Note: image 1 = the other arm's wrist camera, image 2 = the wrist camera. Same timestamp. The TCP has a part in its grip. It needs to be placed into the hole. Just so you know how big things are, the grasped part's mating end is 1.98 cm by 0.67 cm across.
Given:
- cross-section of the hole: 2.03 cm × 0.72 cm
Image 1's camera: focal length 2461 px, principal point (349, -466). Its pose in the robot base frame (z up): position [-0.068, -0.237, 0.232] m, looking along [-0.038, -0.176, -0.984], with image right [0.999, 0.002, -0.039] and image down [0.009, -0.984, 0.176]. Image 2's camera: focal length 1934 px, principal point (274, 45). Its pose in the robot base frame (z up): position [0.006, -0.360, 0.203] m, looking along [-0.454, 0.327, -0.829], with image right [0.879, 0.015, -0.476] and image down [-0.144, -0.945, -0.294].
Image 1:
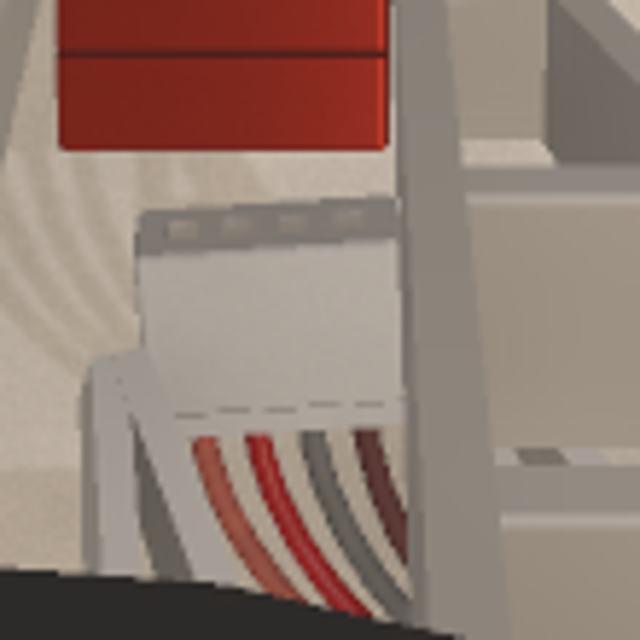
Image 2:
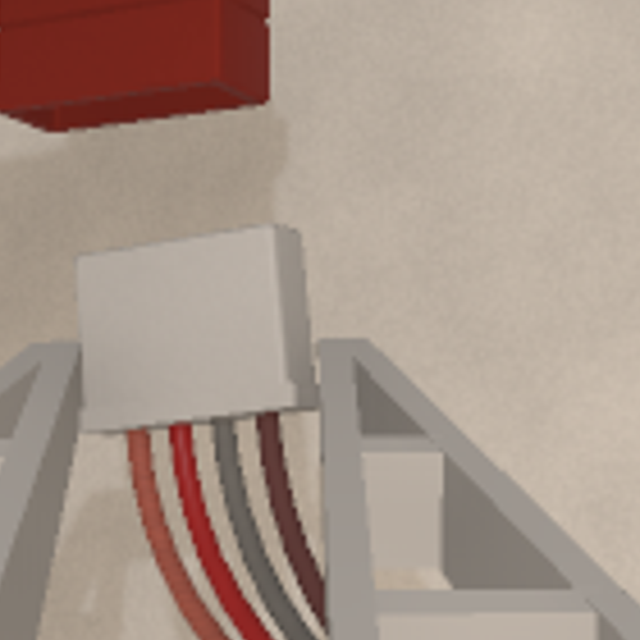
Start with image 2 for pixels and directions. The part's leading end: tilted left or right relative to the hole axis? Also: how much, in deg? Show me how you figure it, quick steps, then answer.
Leading end at (186, 242)
10 mm back along its center line: (195, 356)
If it were straight, that would be at (186, 356)
The difference has a component of 9.5 px right
At about 11.49 px/mm, that's 9.5 / 11.49 = 0.8 mm
Its rear end leans asin(0.8 / 10) = 5° that way, so its leading end points left
=> 5° left
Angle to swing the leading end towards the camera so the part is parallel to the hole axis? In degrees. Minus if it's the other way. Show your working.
If it were straight, the part would be seen about 79° from end-on
It's seen about 81° from end-on
Its rear end leans 81 - 79 = 2° farther from the camera, so its leading end points closer to the camera
=> -2
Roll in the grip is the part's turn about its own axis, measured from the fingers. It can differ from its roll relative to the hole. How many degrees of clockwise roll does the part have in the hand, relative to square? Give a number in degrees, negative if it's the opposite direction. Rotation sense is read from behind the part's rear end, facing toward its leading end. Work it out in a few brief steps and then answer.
Across its leading end, its midline runs from (89, 259) to (287, 225)
Square in the fingers, that would run from (75, 253) to (298, 232)
So it's rolled about 24° counterclockwise
=> -24
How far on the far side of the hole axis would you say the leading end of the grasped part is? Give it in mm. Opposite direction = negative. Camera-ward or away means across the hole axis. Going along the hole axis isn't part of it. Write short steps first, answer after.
Image 2: leading end at (186, 242), hole at (129, 108)
Image 1: leading end at (265, 224), hole at (226, 121)
Let g be the gap along the axis, d the offset away from image 2's camera, and s the offset to the right in image 2
s ≈ 5.1 mm
In image 2 it looks 11.9 mm out along the axis: 0.97 g + 0.25 d = 11.9
In image 1 it looks 7.6 mm out along the axis: 0.9 g - 0.4 d - 0.2 s = 7.6
Solving: g = 11.3 mm, d = 3.8 mm
=> 3.8
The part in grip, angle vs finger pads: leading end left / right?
Left
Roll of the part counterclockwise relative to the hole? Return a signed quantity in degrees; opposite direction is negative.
-1
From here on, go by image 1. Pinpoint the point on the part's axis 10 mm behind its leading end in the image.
(275, 339)
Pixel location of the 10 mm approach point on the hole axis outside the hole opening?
(227, 248)
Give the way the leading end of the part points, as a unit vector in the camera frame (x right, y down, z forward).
[-0.06, -0.96, -0.29]
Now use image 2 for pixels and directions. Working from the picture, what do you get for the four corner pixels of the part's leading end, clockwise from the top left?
(70, 255), (271, 221), (303, 230), (108, 262)
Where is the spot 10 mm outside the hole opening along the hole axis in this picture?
(128, 220)
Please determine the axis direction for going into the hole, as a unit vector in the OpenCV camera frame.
[-0.01, -0.96, 0.28]
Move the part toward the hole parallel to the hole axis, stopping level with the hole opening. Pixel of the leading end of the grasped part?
(186, 119)
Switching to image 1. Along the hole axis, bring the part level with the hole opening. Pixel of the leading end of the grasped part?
(264, 86)
